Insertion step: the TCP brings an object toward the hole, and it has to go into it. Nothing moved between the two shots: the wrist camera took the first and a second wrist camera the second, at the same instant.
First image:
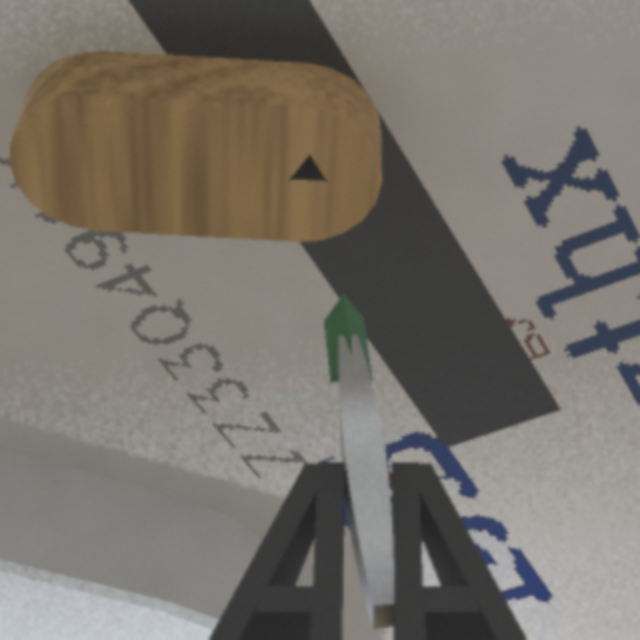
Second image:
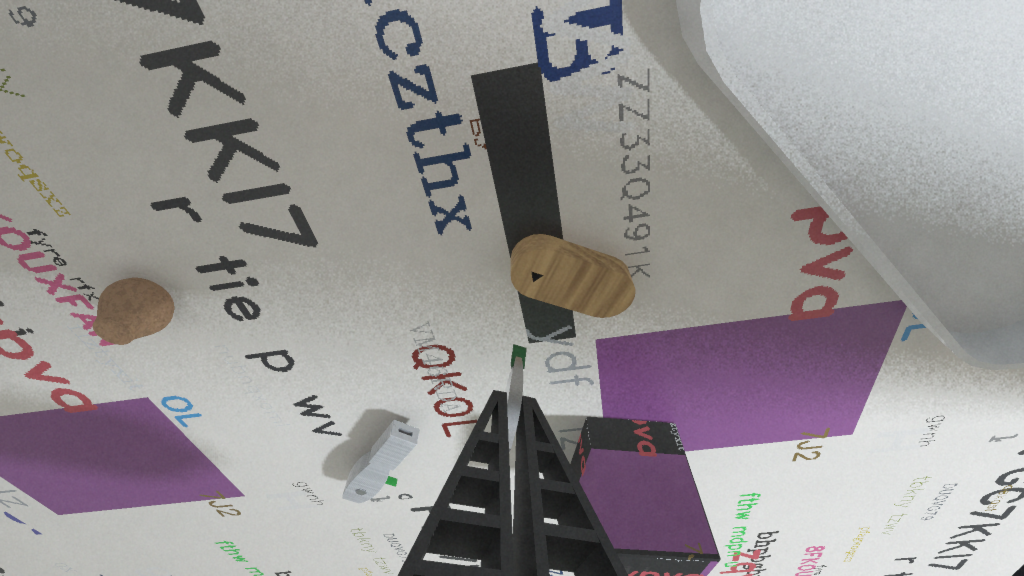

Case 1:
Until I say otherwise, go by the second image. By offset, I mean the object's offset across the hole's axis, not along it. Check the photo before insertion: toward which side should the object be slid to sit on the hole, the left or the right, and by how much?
The right, 6 mm
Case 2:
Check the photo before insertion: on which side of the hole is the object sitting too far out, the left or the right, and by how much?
The left, 6 mm
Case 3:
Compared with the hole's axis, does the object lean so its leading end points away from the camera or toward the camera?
Away
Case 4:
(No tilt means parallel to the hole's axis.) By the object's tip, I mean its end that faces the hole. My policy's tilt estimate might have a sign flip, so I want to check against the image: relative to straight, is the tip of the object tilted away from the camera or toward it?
The tip is tilted away from the camera.
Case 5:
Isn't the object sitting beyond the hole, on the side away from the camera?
Yes
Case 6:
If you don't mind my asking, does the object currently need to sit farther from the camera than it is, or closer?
closer
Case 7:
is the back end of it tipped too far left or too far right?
left
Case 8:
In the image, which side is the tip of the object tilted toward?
Right
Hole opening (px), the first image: (308,171)
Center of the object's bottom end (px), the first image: (343,310)
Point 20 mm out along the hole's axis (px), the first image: (301,297)
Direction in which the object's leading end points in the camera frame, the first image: [-0.10, -0.60, 0.79]
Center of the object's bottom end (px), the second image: (518,348)
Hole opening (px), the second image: (536,276)
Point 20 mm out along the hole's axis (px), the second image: (539,319)
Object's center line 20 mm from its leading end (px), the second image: (511,408)
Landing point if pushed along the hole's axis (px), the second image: (517,286)
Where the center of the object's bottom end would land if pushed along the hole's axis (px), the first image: (347,133)
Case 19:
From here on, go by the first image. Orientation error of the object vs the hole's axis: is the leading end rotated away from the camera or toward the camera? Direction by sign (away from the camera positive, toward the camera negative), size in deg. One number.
0
